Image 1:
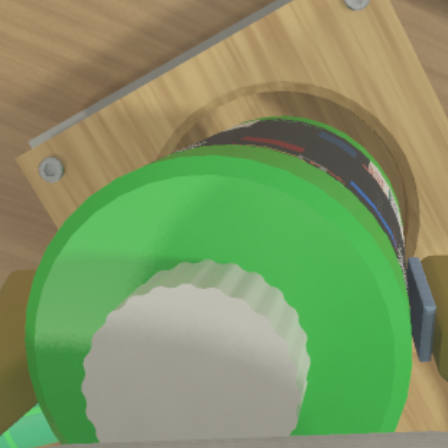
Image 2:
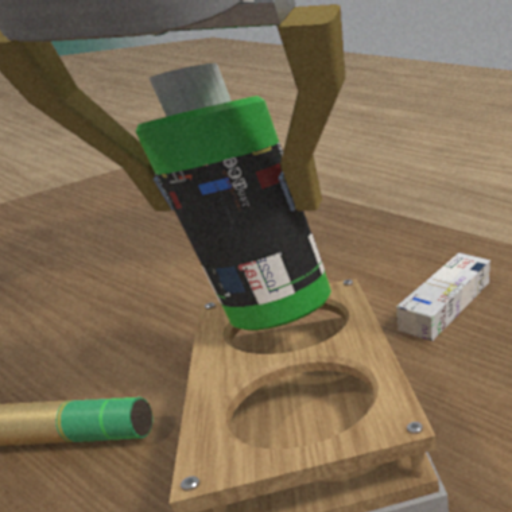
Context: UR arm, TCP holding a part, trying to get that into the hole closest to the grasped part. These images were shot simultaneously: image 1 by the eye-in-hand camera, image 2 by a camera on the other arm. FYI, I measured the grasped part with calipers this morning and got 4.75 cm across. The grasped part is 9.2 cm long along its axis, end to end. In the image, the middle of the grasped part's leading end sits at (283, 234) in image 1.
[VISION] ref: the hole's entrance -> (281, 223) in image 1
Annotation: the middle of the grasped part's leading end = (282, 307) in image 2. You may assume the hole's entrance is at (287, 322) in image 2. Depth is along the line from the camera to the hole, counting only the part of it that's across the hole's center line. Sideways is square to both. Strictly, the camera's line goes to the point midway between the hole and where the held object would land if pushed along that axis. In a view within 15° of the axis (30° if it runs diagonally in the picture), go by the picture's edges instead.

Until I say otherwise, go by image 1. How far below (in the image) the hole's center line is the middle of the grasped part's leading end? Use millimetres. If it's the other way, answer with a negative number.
0.9
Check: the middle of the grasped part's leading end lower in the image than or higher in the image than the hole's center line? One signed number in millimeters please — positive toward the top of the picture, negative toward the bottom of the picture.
-0.9
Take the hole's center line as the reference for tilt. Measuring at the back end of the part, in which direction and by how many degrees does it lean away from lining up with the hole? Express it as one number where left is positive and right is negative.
+9°
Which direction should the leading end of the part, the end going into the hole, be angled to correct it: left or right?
left
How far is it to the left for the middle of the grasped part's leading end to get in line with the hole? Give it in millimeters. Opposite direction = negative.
0.0
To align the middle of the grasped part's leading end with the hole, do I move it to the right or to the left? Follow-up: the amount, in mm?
0.0 mm
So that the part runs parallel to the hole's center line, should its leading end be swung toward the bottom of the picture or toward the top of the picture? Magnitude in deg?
0 degrees
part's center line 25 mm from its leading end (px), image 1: (267, 260)
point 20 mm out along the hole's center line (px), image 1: (286, 242)
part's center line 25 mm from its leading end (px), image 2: (260, 255)
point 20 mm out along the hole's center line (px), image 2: (277, 282)
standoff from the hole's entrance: 7.9 mm
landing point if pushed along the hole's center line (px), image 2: (286, 323)
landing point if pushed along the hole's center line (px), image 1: (281, 227)
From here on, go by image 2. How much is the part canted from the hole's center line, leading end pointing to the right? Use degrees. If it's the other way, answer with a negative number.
8
